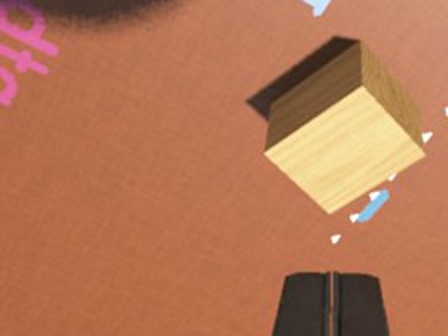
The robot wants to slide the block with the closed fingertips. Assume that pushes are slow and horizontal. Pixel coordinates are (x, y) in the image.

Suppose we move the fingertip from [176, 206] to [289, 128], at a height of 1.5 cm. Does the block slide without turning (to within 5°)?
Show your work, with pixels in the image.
In the image, it goes mostly right.
The center of mass is at [344, 128].
The push's line passes above the center of mass.
Pushing right, above the center of mass, turns it clockwise.
Answer: No.
